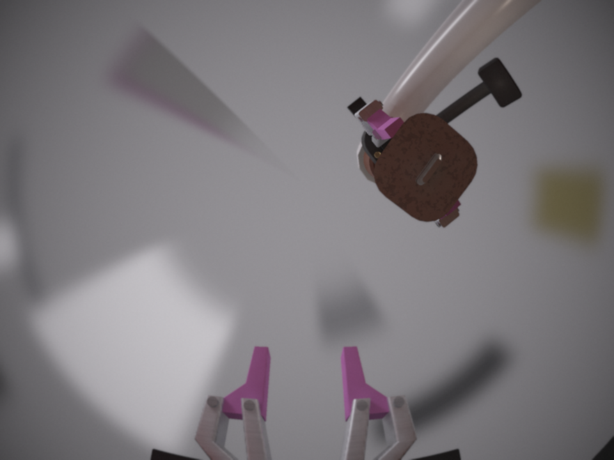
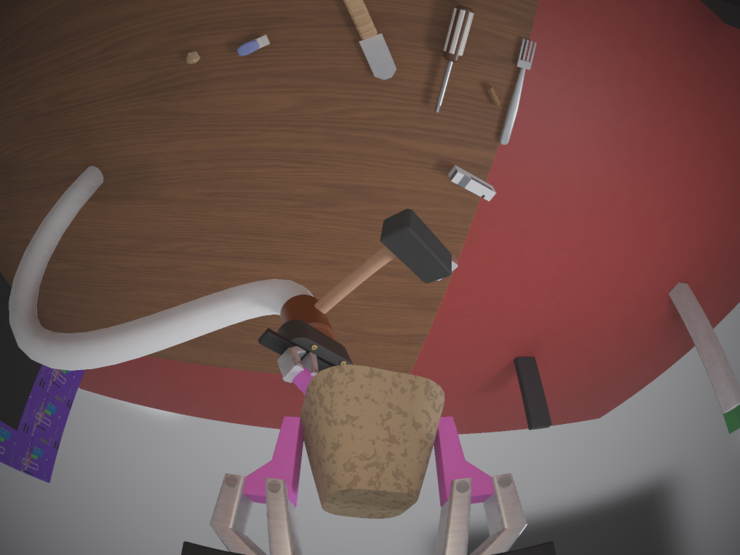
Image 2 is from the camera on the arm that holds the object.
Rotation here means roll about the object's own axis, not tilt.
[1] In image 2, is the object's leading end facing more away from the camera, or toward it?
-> away

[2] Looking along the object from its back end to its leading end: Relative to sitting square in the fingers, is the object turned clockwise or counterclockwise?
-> clockwise
